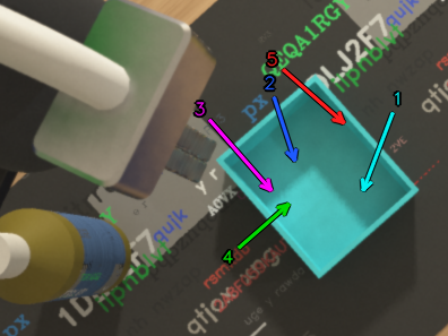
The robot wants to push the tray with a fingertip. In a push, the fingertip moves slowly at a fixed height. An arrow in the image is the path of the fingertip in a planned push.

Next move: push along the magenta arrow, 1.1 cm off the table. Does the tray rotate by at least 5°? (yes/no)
yes
